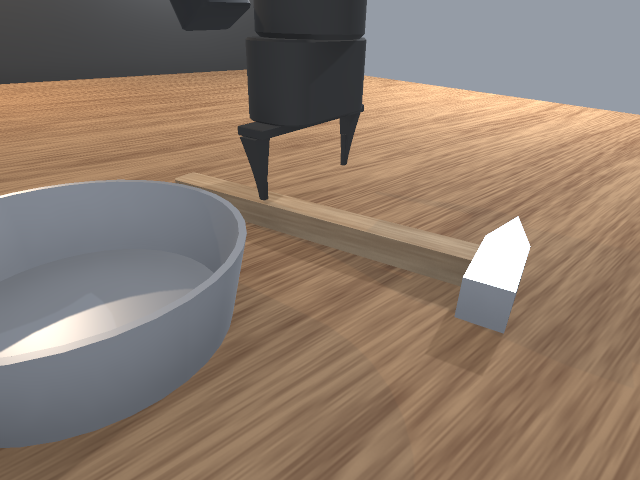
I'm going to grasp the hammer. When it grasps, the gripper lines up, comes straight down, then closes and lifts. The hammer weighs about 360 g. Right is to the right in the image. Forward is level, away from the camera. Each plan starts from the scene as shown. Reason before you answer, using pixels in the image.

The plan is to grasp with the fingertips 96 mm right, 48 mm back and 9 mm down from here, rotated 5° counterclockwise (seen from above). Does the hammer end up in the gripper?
Open fingertips: (423, 247) and (463, 197)
Their height above the table: 10 mm
Way in: a finger hits the hammer at (422, 235).
Answer: No.

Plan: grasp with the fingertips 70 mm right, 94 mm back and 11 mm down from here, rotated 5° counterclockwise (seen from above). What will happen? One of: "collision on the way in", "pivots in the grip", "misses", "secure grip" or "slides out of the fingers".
Open fingertips: (391, 293) and (445, 224)
Their height above the table: 8 mm
Way in: clear.
The fingers overlap it by 10 mm from their tips.
Width at the pads: 20 mm
Once gripped, the pads press on it head-on.
Weight: about 360 g
Center of mass: (464, 262), 25 mm horizontally from the middle of where it's gripped
The pads can hold that.
Answer: secure grip
